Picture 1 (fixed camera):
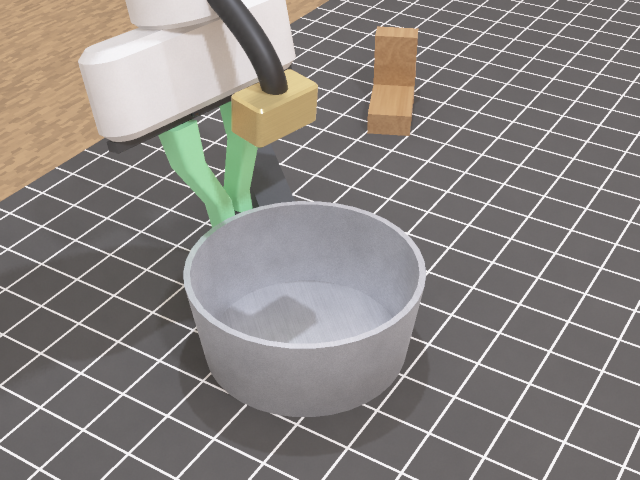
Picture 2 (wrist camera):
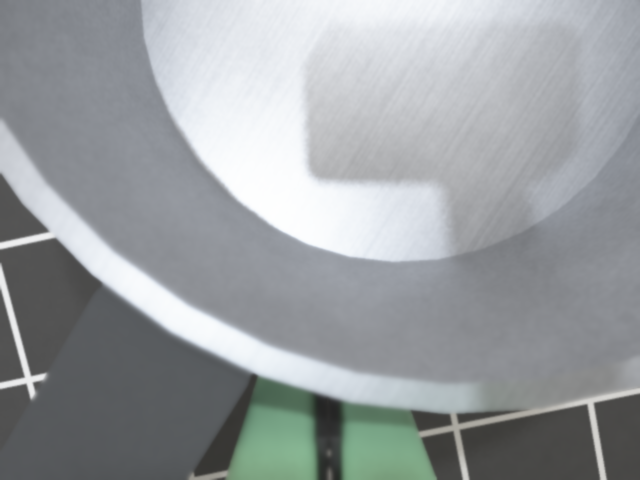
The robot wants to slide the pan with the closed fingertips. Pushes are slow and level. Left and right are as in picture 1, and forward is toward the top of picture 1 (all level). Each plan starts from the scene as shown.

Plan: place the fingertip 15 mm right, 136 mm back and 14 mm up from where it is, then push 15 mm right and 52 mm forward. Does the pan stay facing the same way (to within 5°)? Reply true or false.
true

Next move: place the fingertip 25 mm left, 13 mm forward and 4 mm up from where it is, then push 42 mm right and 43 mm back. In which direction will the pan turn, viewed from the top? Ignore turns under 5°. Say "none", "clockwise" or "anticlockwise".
none

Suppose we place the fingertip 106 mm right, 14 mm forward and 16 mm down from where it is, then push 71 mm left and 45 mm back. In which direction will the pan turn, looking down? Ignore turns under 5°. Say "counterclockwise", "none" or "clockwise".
counterclockwise

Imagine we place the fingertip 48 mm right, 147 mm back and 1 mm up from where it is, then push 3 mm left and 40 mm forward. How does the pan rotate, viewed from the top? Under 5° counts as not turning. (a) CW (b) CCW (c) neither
c

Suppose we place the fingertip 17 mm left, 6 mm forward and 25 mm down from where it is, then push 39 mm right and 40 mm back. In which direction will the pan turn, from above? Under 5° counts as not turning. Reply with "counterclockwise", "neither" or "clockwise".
neither
